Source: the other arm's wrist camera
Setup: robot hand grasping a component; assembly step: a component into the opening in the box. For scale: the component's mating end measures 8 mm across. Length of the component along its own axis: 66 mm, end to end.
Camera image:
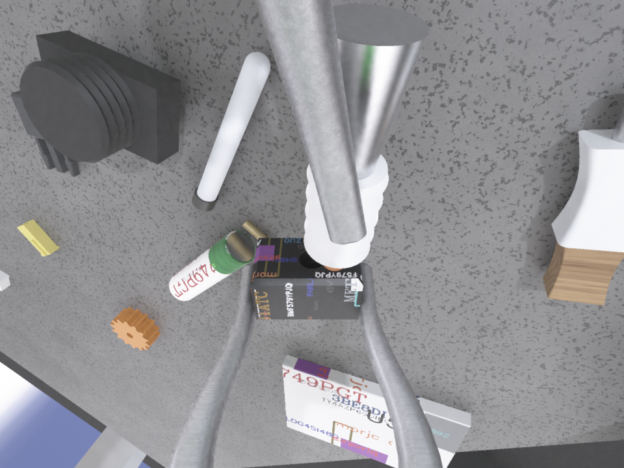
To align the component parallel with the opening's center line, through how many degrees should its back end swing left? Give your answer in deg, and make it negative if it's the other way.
3

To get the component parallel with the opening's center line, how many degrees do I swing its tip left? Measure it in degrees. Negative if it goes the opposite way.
-3
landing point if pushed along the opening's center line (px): [333, 269]

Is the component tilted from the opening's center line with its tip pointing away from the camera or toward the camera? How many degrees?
away, 7°
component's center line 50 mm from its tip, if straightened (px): [343, 97]
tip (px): [333, 260]
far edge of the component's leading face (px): [334, 250]
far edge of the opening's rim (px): [312, 249]
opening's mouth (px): [312, 258]
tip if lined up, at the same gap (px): [312, 249]
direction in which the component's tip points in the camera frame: [-0.05, 0.65, 0.76]

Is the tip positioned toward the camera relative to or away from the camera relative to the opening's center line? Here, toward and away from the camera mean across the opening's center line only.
toward

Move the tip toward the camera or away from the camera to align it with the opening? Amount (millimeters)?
away, 4.5 mm
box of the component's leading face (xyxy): [321, 250, 346, 271]
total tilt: 8°
